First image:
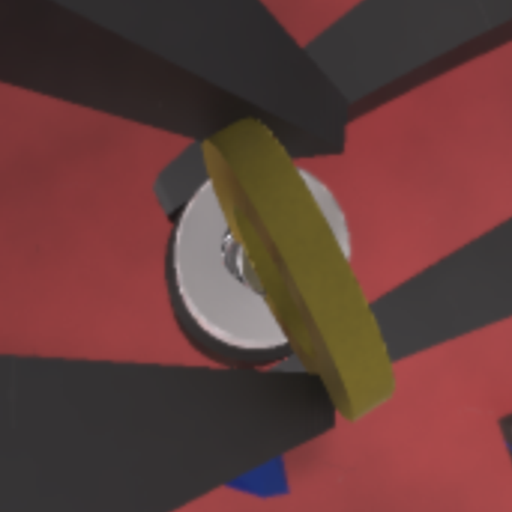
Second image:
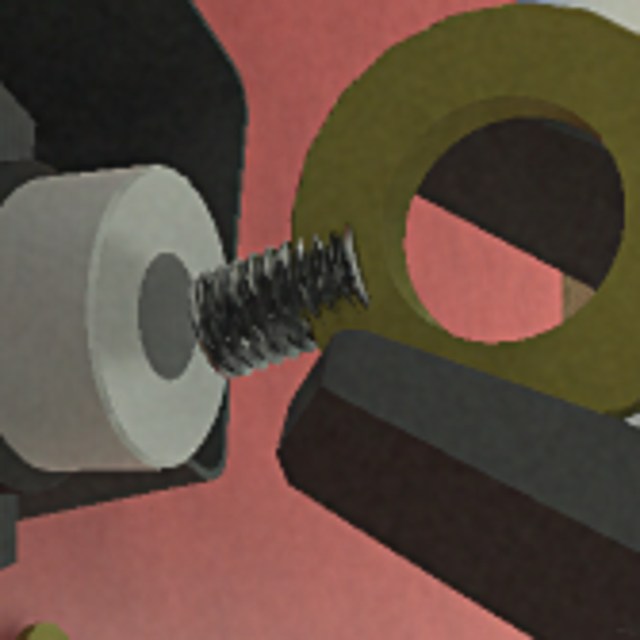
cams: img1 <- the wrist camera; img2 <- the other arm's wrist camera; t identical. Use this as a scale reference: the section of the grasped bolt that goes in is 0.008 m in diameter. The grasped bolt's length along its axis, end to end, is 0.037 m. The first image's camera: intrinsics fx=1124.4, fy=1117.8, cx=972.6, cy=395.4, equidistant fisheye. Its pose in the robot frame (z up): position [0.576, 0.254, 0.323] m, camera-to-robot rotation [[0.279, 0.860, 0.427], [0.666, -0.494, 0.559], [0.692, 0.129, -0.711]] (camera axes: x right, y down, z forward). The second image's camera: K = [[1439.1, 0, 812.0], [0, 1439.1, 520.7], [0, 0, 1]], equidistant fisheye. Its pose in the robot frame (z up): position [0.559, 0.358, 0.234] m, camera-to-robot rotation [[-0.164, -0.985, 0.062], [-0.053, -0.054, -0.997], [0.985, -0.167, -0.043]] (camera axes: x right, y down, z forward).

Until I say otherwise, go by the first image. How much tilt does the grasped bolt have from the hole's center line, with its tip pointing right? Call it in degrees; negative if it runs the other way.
-8.3
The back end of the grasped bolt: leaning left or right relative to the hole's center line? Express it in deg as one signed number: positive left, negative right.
-8.3
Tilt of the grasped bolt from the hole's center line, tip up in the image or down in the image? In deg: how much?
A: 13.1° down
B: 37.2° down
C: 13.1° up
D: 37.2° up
C
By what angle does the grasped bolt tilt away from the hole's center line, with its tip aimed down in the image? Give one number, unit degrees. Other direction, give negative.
-13.1
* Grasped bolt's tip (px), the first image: (252, 246)
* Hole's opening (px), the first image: (263, 250)
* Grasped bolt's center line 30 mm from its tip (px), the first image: (313, 281)
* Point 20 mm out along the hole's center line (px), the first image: (275, 223)
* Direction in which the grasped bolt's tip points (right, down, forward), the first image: [-0.73, -0.22, 0.65]
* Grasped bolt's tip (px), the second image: (214, 327)
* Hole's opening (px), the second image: (168, 316)
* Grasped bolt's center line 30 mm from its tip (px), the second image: (620, 189)
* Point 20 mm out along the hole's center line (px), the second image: (436, 302)
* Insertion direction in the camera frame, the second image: [-1.00, 0.01, 0.05]
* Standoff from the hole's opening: 3.1 mm
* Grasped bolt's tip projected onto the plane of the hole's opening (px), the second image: (176, 329)
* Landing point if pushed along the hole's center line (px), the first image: (251, 249)
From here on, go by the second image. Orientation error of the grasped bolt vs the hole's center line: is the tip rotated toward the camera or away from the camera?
Toward
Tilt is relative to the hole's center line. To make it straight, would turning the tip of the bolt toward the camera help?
No
